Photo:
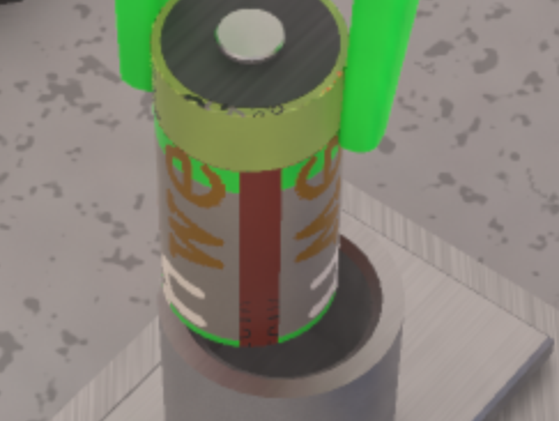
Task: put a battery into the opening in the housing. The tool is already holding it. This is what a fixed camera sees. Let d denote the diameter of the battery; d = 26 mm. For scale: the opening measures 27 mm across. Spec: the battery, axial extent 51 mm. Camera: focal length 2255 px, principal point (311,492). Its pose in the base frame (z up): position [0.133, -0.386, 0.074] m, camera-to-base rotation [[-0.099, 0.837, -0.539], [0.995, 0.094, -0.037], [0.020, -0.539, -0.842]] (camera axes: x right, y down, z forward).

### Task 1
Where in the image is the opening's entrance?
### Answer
(281,297)

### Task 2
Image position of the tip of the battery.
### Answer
(249,277)

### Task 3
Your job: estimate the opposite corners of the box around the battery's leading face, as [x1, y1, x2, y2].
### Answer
[162, 209, 336, 348]

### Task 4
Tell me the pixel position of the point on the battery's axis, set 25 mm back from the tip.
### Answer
(249,166)

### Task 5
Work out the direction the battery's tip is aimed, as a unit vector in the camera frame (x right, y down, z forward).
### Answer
[-0.03, 0.54, 0.84]

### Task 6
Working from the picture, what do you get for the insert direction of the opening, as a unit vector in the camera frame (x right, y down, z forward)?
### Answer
[-0.02, 0.54, 0.84]

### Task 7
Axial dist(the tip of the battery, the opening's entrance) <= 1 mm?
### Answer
yes

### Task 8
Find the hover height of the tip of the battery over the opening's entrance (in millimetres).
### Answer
0.2

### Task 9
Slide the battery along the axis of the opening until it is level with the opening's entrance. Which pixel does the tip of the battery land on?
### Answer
(249,278)

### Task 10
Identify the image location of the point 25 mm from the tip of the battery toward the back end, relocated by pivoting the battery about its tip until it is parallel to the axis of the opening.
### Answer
(249,166)

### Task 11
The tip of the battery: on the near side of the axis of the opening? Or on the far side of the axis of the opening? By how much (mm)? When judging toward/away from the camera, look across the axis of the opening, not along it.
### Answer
3.5 mm to the far side

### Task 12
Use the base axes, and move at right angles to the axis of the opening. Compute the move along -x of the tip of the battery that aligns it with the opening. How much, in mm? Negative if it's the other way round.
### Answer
-2.9

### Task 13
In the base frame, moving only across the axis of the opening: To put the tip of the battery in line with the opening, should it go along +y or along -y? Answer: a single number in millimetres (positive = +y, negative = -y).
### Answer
5.1

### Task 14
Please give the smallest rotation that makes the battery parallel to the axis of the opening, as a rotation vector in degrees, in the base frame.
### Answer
[0, 0, 0]

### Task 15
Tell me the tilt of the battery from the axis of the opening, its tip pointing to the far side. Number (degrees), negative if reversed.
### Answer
0

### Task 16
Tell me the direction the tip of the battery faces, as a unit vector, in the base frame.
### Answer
[0.00, -0.01, -1.00]
